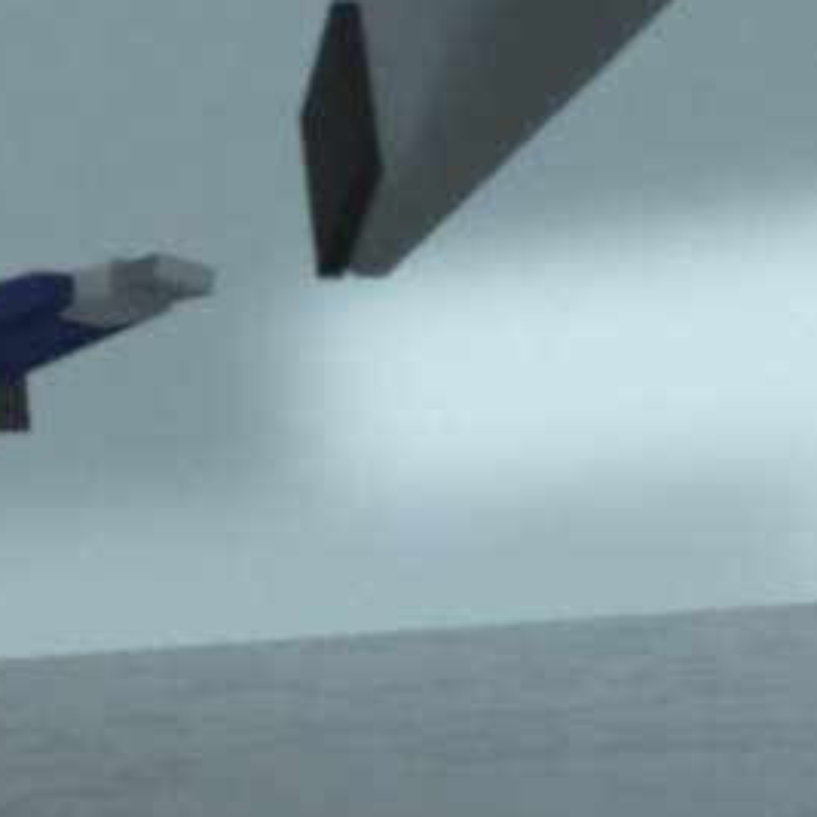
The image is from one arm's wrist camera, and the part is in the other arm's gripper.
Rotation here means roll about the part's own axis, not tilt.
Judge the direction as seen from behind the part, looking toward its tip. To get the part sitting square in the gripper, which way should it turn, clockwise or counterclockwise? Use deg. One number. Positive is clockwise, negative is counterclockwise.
11

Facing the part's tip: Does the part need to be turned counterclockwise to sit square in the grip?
Yes

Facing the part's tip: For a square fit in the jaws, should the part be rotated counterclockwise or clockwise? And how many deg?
Counterclockwise, 11°

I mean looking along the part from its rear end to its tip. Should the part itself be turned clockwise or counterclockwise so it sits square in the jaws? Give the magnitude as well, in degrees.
Clockwise, 11°
